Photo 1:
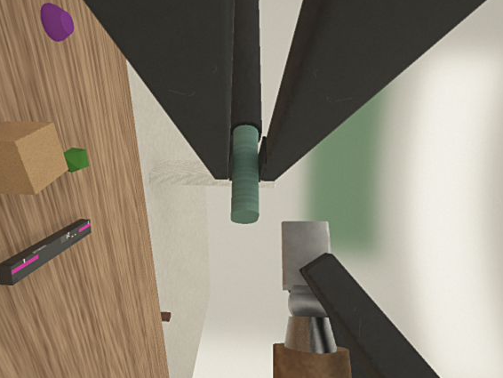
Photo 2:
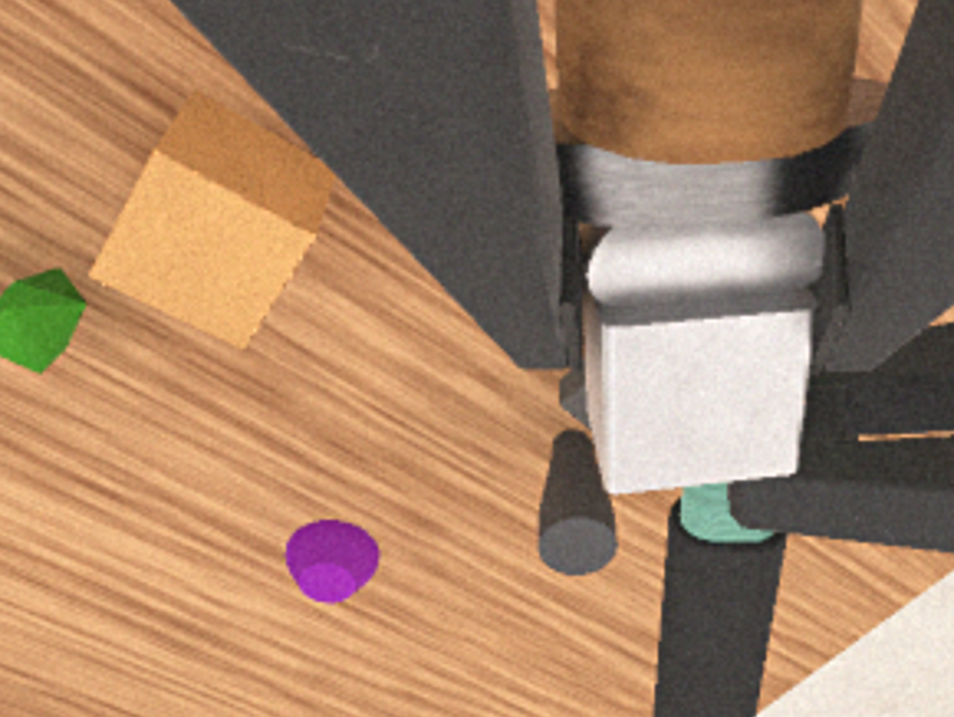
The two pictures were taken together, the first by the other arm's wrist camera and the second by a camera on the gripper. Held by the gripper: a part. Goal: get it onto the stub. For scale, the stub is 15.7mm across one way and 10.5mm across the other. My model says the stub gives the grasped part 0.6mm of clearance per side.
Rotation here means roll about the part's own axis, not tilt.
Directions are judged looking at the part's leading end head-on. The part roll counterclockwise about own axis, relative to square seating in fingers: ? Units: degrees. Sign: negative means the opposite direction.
-10
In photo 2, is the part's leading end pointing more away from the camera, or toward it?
away
